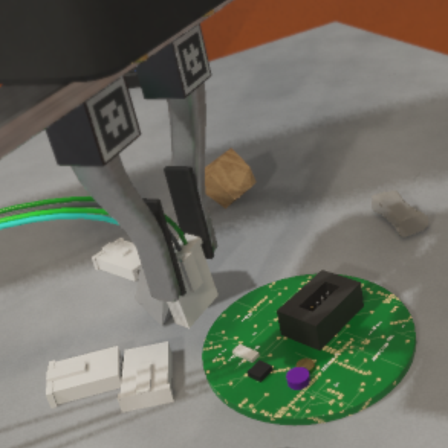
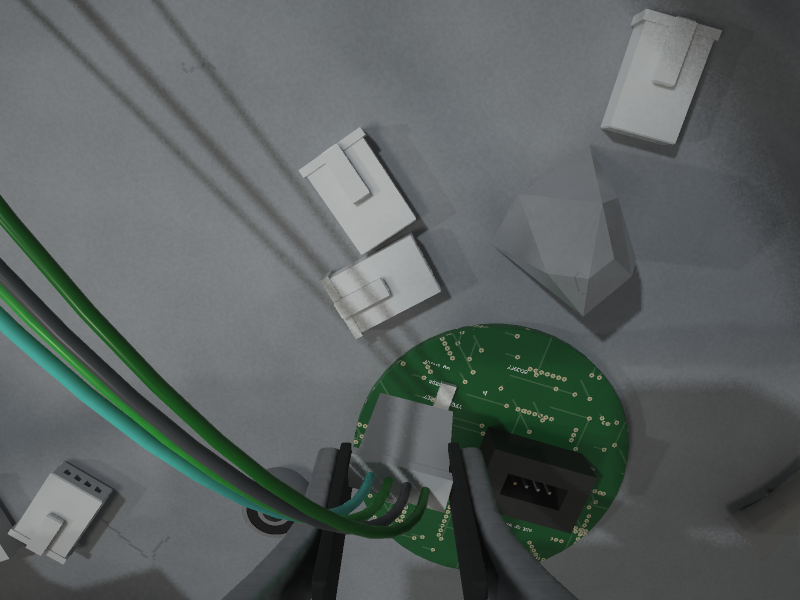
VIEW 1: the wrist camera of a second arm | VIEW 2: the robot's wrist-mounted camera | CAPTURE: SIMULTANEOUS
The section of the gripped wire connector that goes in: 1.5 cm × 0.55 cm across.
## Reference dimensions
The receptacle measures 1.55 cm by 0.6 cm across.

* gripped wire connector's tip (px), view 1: (197, 309)
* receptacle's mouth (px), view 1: (319, 296)
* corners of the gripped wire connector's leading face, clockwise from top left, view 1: (204, 291), (218, 295), (189, 329), (175, 324)
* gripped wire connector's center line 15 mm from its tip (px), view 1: (184, 274)
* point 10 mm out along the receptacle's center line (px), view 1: (315, 272)
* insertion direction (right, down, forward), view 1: [0.14, 0.87, 0.47]
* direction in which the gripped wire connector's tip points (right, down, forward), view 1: [0.19, 0.80, 0.57]
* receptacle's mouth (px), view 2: (533, 492)
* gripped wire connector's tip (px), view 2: (413, 413)
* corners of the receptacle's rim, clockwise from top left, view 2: (508, 473), (568, 490), (559, 510), (499, 494)
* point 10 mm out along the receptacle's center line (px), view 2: (545, 520)
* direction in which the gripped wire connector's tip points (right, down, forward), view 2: [0.13, -0.24, 0.96]
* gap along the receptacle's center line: 13.6 mm
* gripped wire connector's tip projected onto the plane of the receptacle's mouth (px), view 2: (412, 384)
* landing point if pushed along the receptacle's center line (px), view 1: (206, 343)

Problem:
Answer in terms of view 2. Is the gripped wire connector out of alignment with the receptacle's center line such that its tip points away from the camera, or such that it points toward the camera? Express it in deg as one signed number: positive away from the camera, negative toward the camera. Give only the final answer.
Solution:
2

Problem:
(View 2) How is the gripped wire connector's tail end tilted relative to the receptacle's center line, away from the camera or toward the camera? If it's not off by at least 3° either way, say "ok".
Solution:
ok

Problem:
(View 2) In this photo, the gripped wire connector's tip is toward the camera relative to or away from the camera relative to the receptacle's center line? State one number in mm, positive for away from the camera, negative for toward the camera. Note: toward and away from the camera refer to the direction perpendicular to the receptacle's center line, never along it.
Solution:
-35.0

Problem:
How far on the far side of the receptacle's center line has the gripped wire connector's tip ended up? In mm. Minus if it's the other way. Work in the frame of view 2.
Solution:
-35.0

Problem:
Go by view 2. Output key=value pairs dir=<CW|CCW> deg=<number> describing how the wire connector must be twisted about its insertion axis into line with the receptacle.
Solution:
dir=CW deg=5

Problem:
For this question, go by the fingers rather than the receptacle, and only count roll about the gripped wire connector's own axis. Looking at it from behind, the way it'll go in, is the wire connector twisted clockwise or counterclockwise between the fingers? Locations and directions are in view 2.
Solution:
clockwise

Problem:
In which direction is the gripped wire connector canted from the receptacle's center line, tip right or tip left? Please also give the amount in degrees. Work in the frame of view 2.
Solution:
7° right
